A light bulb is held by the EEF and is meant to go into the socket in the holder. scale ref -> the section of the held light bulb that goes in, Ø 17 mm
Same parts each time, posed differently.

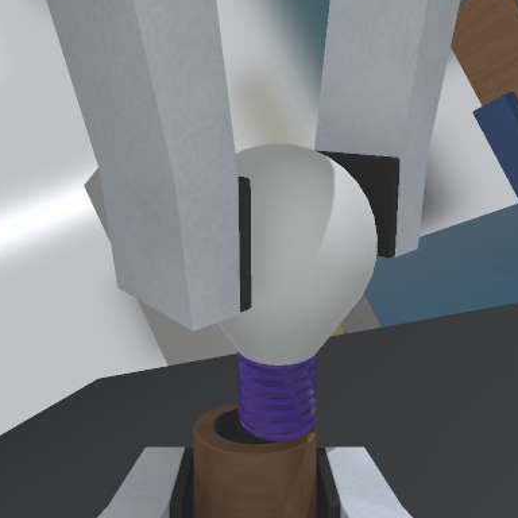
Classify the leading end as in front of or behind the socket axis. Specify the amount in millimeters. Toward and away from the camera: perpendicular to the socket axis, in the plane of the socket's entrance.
In front, 0.4 mm

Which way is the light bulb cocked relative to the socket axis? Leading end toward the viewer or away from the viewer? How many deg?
Away, 11.6 deg

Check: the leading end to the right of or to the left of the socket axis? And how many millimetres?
Right, 4.8 mm

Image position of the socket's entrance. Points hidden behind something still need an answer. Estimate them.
(254, 424)

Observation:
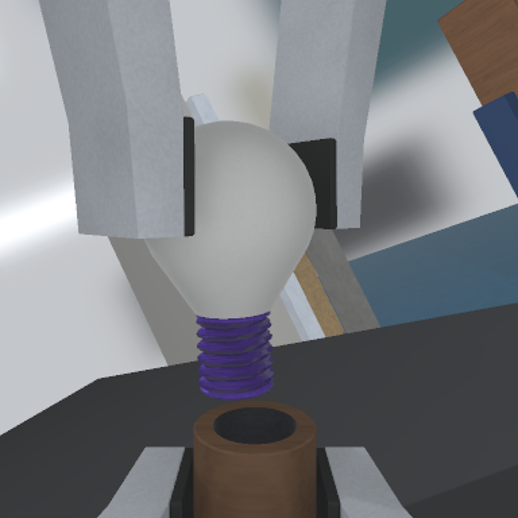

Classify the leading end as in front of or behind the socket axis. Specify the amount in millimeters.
Behind, 2.8 mm

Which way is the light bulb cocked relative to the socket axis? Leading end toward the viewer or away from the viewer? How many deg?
Away, 0.3 deg

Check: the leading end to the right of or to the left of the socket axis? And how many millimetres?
Left, 4.0 mm

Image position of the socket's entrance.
(254, 424)
